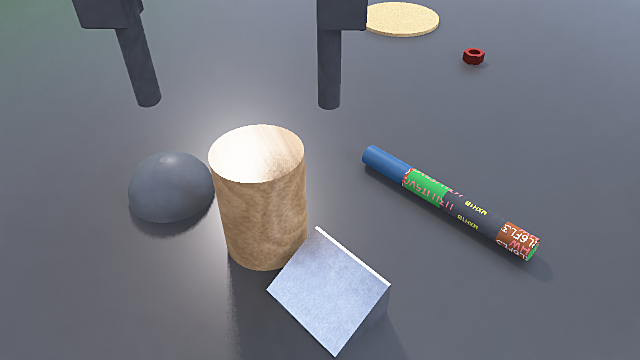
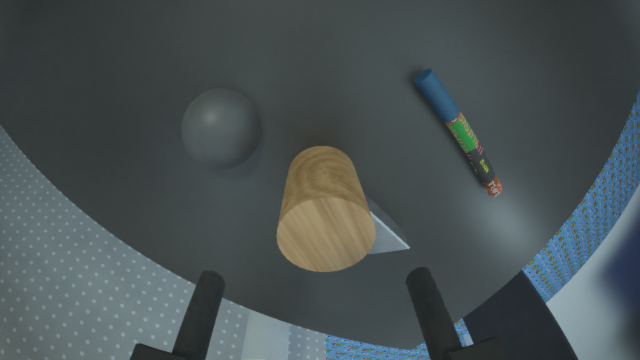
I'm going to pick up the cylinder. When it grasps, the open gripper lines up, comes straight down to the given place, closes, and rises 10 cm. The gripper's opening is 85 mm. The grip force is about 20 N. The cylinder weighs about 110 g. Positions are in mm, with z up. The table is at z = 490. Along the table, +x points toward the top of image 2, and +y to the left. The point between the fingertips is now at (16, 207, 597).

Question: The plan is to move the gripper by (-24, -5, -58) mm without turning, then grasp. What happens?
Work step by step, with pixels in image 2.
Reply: Open fingertips: (261, 239) and (381, 236)
Their height above the table: 49 mm
Way in: clear.
The fingers overlap it by 26 mm from their tips.
They meet a corner or a slope.
That's too steep for friction to hold.
Answer: It slips out as the fingers close.

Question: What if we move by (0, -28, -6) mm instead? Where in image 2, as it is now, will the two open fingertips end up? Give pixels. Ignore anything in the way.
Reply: (285, 273) and (451, 262)

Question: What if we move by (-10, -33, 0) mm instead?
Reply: (296, 296) and (457, 281)

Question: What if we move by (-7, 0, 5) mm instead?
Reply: (226, 297) and (405, 294)

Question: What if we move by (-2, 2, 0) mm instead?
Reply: (222, 282) and (402, 280)

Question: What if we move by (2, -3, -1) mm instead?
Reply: (231, 277) and (412, 273)

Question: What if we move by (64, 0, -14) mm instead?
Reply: (202, 138) and (424, 136)

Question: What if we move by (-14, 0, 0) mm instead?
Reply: (232, 297) and (399, 295)
